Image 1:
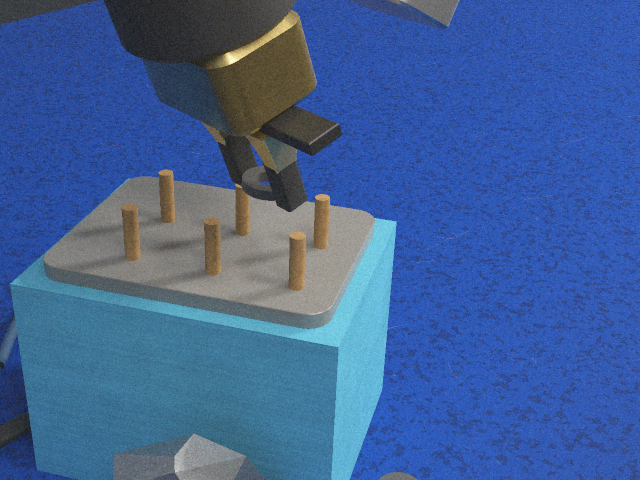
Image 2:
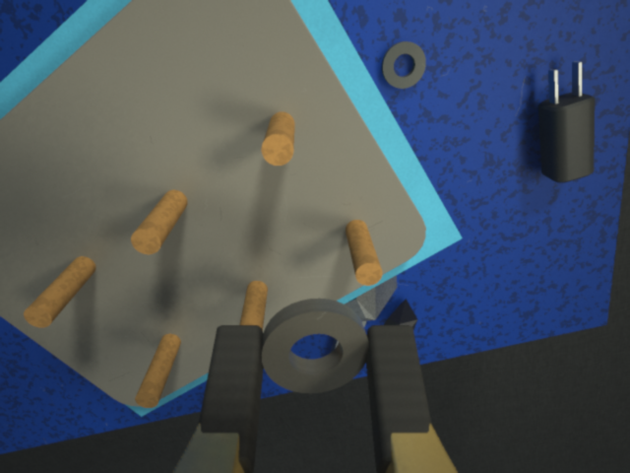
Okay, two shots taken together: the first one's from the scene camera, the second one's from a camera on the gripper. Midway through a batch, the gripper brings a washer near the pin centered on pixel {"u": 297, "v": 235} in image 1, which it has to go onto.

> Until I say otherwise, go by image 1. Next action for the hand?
Tilt the washer's tail end 3° left and 3° away from the camera, pivoting on its leading end. Move the washer 13.6 mm right and 8.9 mm towards the camera. Then push it straight on.
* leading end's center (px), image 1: (268, 187)
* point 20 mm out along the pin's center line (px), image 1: (299, 195)
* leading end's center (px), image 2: (313, 339)
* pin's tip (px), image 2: (369, 274)
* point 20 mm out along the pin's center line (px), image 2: (383, 323)
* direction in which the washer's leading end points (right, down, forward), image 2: [-0.11, -0.46, 0.88]
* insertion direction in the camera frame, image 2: [-0.03, -0.47, 0.88]
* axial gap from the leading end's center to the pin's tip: 19.0 mm
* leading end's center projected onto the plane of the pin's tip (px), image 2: (311, 291)
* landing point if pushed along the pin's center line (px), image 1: (267, 225)

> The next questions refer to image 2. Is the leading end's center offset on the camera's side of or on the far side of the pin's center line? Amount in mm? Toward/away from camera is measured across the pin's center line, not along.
2.5 mm to the far side

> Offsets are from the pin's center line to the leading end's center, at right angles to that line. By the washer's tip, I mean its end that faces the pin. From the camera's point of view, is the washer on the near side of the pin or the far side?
The far side.

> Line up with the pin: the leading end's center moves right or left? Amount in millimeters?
16.0 mm right
